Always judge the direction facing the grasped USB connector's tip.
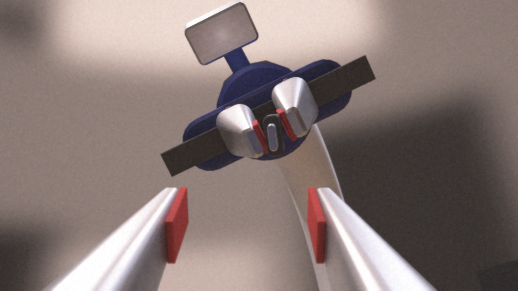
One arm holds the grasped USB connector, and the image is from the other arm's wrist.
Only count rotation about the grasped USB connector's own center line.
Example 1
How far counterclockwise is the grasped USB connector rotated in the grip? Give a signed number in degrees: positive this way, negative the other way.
-18
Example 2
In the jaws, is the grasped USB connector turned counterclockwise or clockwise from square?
Clockwise
